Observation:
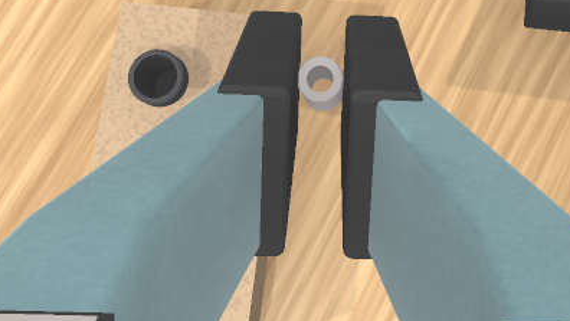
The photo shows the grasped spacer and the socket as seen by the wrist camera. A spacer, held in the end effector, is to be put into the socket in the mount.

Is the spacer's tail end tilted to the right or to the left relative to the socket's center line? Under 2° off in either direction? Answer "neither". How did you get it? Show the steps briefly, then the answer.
Leading end at [323, 90]
10 mm back along its center line: [321, 84]
If it were straight, that would be at [321, 83]
The difference has a component of 0.4 px to the right
At about 5.27 px/mm, that's 0.4 / 5.27 = 0.1 mm
Its tail end leans asin(0.1 / 10) = 1° that way, so its leading end points to the left
=> neither
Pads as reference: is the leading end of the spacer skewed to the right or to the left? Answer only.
Right
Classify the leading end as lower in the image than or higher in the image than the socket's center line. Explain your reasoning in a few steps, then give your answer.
Leading end at [323, 90], socket at [155, 76]
Gap along the axis ≈ 9.4 mm
Pushed straight in, it lands at [325, 95]
Its miss has a component of 19.2 px toward the bottom of the picture
Scale that way ≈ 4.66 px/mm
Offset = 19.2 / 4.66 = 4.1 mm
=> Lower
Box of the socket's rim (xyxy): [133, 54, 177, 98]
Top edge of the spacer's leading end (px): [323, 70]
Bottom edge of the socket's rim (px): [153, 98]
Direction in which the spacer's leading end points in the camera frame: [-0.01, 0.23, 0.97]
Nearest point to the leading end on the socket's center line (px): [143, 69]
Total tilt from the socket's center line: 1°
